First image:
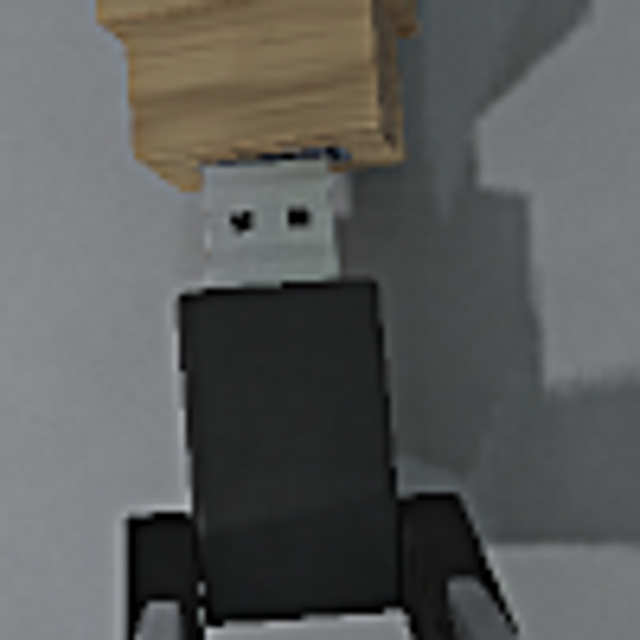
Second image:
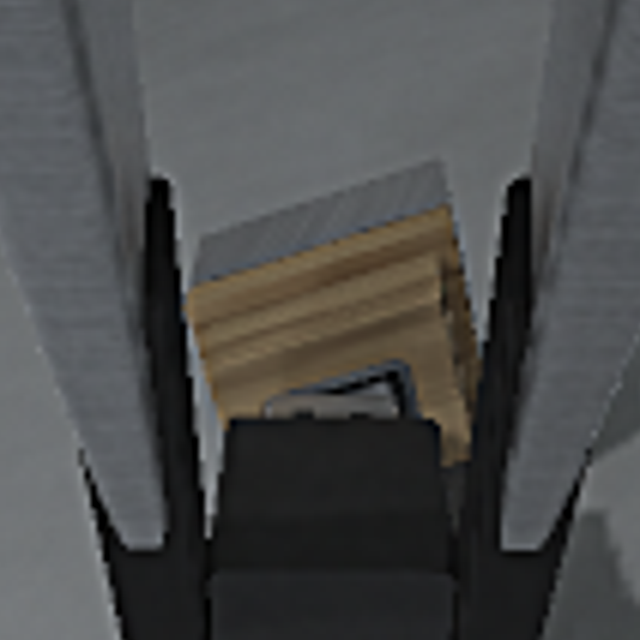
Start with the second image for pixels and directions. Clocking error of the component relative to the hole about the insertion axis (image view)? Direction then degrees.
CW 17 deg
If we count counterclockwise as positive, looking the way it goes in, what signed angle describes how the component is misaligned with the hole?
-17°
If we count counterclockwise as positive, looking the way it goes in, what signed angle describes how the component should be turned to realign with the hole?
17°
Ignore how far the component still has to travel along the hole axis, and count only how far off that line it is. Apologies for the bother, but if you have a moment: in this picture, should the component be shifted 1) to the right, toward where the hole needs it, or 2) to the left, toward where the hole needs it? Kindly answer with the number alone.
1
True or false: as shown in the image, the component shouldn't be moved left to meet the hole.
True
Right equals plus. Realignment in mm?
0.9 mm
